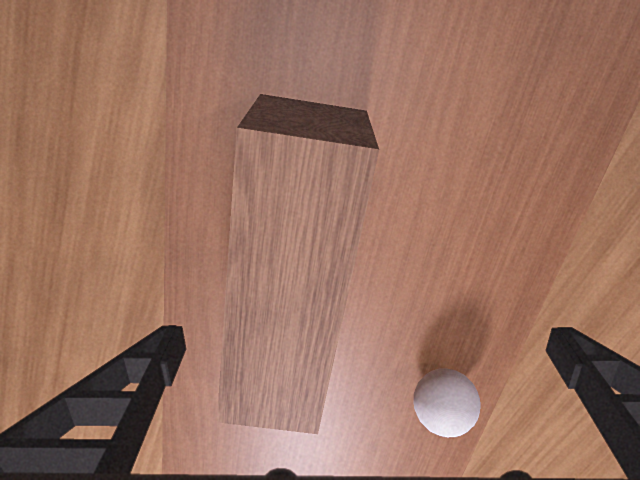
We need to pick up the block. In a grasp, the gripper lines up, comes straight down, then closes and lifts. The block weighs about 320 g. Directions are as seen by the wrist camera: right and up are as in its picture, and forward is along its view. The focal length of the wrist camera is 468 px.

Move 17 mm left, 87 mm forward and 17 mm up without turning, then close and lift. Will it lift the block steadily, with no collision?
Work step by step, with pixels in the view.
Open fingertips: [202, 261] and [420, 262]
Their height above the table: 46 mm
Way in: clear.
The fingers overlap it by 19 mm from their tips.
Width at the pads: 54 mm
Once gripped, the pads press on it about 10° from head-on.
Weight: about 320 g
Center of mass: [290, 269], 13 mm horizontally from the middle of where it's gripped
The pads can hold that.
Answer: Yes.

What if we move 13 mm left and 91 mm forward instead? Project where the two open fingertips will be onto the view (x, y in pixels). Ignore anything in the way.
[213, 297] and [426, 297]

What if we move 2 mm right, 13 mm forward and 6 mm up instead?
[204, 308] and [534, 309]

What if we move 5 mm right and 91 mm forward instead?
[251, 297] and [465, 298]

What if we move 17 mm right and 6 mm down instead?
[246, 360] and [610, 362]

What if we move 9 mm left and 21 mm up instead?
[153, 264] and [515, 264]

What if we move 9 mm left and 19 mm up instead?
[151, 270] and [514, 270]

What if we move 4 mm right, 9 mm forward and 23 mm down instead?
[208, 408] and [546, 410]
